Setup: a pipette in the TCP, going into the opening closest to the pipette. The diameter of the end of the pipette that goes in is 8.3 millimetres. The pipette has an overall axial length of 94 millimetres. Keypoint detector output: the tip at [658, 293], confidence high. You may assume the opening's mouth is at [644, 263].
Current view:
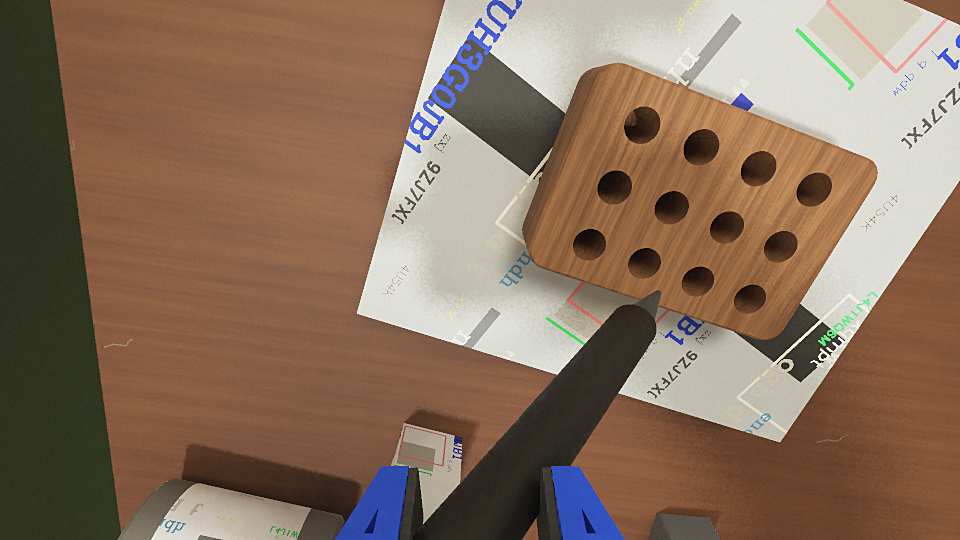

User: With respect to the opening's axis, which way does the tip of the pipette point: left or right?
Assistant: right

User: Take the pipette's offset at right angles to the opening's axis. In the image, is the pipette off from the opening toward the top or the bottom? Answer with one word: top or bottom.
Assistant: bottom

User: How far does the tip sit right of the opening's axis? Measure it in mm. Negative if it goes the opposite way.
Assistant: 1.7

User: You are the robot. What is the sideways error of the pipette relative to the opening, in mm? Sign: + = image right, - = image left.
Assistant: +1.7 mm

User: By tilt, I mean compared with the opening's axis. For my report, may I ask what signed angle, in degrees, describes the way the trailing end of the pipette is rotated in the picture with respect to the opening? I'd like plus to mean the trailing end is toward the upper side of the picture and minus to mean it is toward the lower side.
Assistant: -2°

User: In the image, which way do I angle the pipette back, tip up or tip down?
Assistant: Tip down
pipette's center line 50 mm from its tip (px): [584, 388]
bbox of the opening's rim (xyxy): [628, 248, 660, 278]
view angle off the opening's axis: 27 degrees
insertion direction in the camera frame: [0.00, -0.34, 0.94]
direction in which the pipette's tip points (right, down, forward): [0.56, -0.32, 0.77]
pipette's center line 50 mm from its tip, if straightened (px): [762, 409]
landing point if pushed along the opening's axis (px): [648, 282]
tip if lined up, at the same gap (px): [654, 273]
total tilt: 34 degrees
